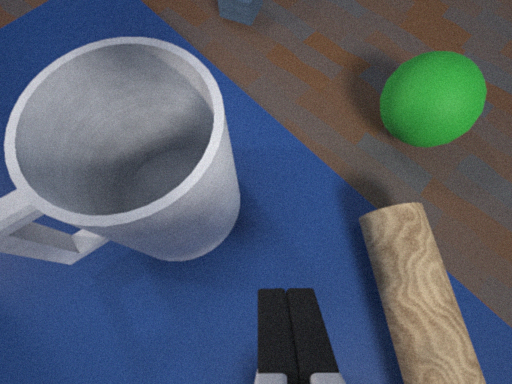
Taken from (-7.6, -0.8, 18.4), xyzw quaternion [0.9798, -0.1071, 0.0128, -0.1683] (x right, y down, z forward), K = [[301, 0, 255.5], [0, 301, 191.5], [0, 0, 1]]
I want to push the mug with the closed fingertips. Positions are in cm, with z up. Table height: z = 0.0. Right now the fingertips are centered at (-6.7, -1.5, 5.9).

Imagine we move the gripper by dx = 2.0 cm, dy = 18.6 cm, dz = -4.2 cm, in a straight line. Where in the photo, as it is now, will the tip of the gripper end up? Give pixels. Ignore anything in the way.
(244, 32)

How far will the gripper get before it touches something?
About 8.7 cm
